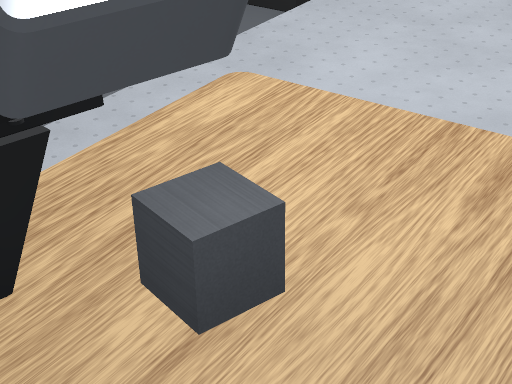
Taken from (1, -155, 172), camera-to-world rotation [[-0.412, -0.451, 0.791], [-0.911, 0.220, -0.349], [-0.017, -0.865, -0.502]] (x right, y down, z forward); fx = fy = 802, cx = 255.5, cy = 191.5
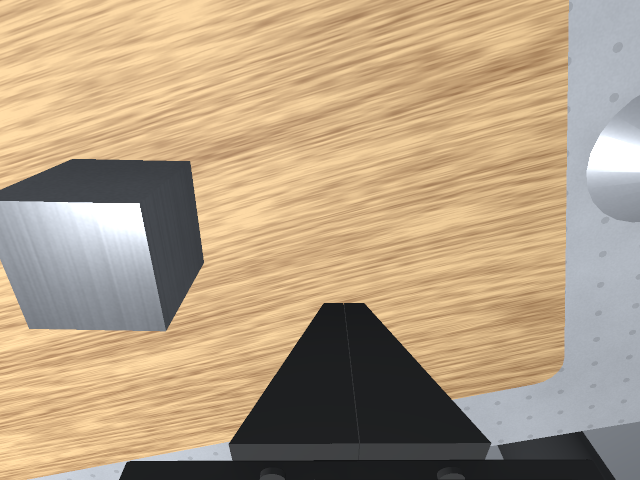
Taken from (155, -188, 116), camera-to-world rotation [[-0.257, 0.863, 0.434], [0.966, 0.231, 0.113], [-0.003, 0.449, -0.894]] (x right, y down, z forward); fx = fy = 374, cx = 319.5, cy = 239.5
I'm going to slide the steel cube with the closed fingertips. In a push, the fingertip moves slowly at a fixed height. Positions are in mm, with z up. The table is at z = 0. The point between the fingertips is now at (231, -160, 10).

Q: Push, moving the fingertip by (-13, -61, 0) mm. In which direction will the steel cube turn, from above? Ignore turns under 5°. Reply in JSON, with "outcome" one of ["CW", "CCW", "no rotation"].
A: {"outcome": "no rotation"}
